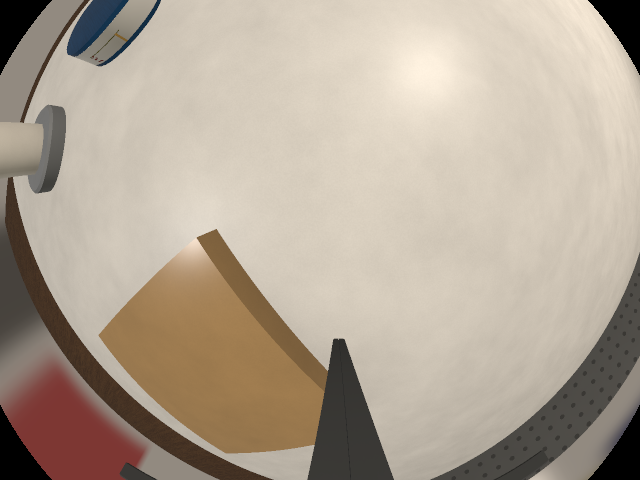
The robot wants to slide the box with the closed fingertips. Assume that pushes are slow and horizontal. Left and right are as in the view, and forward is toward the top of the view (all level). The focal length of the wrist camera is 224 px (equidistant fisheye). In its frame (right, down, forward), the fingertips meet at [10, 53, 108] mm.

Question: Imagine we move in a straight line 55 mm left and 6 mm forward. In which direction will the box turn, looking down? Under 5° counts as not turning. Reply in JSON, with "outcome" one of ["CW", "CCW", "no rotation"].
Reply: {"outcome": "CCW"}

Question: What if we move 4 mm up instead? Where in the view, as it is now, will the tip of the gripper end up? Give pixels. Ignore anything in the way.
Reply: [338, 346]

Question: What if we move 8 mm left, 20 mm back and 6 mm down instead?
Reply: [323, 360]

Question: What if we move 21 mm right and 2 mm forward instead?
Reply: [378, 336]
